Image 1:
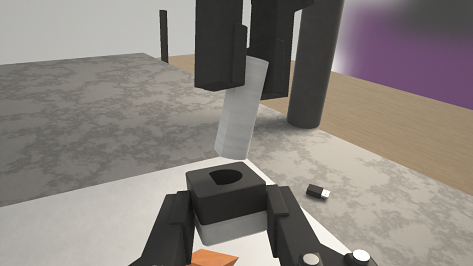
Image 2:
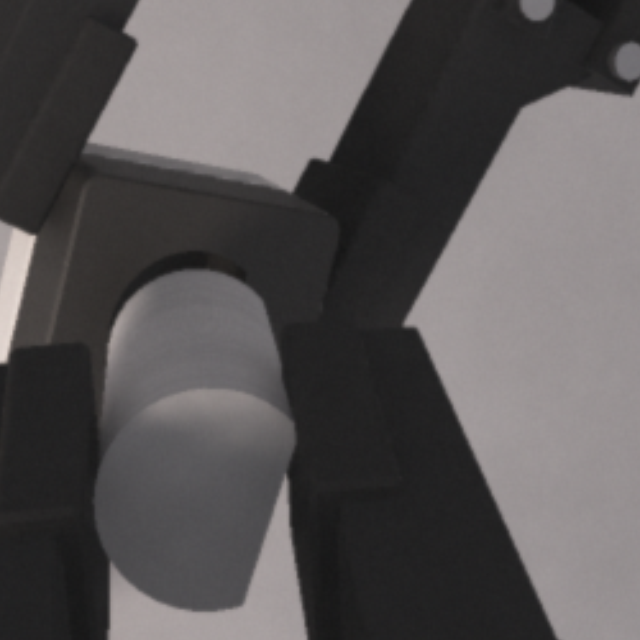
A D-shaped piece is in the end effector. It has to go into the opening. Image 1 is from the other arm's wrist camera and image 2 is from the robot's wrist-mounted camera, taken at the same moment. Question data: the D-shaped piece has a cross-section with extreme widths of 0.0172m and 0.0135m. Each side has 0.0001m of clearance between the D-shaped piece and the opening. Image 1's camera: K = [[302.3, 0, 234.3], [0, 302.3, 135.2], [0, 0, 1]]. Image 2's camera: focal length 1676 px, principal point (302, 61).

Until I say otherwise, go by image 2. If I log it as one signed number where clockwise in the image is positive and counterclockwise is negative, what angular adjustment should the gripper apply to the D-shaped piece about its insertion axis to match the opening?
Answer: -4°
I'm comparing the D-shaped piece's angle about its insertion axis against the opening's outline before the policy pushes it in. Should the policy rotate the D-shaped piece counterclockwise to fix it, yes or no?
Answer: Yes.
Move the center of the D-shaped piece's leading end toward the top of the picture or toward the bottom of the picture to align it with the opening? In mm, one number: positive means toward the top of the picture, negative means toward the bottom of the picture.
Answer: -1.0
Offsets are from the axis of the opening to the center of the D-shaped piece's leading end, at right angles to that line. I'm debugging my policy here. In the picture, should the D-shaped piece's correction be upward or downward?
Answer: Downward
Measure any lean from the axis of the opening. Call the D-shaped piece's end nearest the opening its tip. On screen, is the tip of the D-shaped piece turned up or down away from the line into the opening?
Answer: down
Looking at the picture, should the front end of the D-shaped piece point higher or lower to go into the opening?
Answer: higher
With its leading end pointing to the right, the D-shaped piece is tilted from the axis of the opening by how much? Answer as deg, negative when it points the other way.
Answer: 17
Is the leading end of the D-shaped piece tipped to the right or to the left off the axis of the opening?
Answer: right
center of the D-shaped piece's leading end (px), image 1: (227, 154)
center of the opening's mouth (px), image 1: (223, 176)
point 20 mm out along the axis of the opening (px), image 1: (219, 133)
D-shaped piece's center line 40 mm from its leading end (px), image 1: (247, 63)
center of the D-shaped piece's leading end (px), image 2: (195, 354)
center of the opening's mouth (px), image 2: (188, 331)
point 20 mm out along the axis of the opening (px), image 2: (255, 391)
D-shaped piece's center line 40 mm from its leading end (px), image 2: (208, 491)
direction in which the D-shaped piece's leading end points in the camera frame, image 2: [-0.09, -0.09, 0.99]
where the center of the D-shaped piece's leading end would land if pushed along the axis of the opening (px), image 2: (163, 325)
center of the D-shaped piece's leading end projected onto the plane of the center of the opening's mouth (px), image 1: (229, 175)
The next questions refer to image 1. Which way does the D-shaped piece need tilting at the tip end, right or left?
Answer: Right
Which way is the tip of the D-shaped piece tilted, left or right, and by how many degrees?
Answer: Left, 17 degrees
